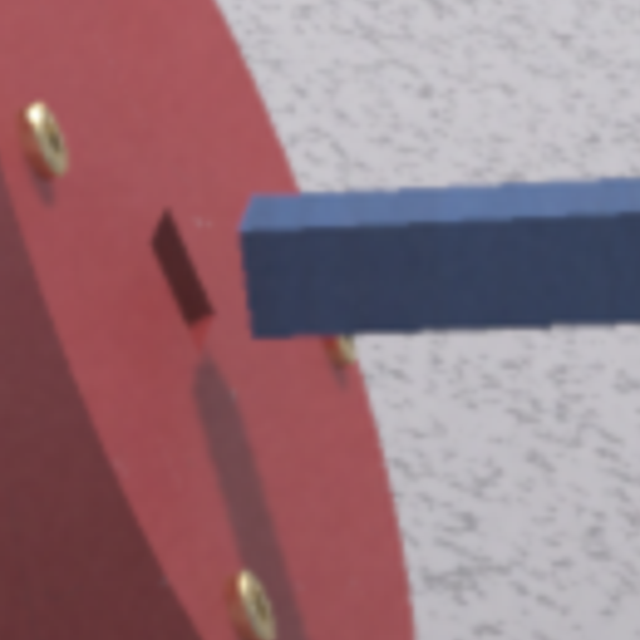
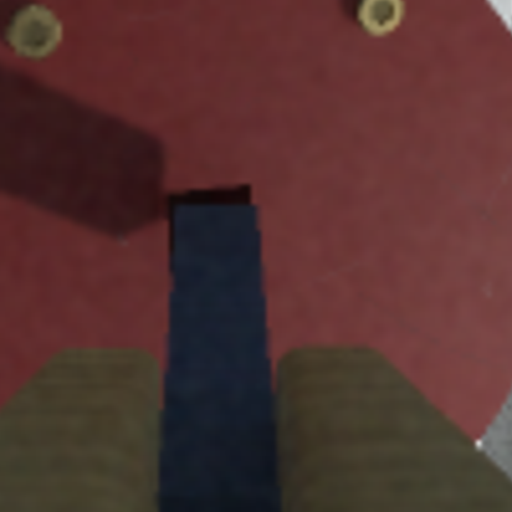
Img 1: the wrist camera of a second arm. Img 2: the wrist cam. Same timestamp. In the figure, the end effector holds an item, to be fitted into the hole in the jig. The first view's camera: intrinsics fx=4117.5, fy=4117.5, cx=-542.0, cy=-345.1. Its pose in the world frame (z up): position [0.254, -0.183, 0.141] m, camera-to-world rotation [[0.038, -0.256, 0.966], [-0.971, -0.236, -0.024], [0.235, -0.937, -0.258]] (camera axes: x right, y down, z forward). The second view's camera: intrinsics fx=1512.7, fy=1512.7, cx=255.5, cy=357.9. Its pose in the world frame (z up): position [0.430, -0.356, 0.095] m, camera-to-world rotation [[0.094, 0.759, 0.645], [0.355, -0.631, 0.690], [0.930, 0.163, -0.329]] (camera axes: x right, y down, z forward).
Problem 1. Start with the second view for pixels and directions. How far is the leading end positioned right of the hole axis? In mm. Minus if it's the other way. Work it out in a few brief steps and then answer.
Leading end at (217, 242), hole at (209, 229)
Gap along the axis ≈ 4.8 mm
Pushed straight in, it lands at (202, 225)
Its miss has a component of 6.5 px left
Scale that way ≈ 9.96 px/mm
Offset = 6.5 / 9.96 = 0.7 mm
So: -0.7

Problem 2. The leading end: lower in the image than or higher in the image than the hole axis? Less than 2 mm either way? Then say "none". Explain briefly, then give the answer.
Leading end at (217, 242), hole at (209, 229)
Gap along the axis ≈ 4.8 mm
Pushed straight in, it lands at (202, 225)
Its miss has a component of 4.1 px up in the image
Scale that way ≈ 9.69 px/mm
Offset = 4.1 / 9.69 = 0.4 mm
So: none

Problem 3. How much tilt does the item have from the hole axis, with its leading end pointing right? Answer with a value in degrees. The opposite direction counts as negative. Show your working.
Leading end at (217, 242)
30 mm back along its center line: (218, 384)
If it were straight, that would be at (329, 376)
The difference has a component of 106.8 px left
At about 12.48 px/mm, that's 106.8 / 12.48 = 8.6 mm
Its rear end leans asin(8.6 / 30) = 17° that way, so its leading end points right
So: 17
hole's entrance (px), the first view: (182, 278)
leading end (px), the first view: (251, 267)
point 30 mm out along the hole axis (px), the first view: (605, 134)
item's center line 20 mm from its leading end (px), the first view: (555, 253)
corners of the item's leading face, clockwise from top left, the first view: (251, 195), (264, 302), (251, 340), (237, 230)
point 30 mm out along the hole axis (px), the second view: (315, 355)
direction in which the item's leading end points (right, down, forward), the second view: [-0.03, -0.43, 0.90]
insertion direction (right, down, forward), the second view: [-0.31, -0.41, 0.86]
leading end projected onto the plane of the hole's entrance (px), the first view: (185, 289)

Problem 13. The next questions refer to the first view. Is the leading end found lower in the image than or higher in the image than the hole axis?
lower

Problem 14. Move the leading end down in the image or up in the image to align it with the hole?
up
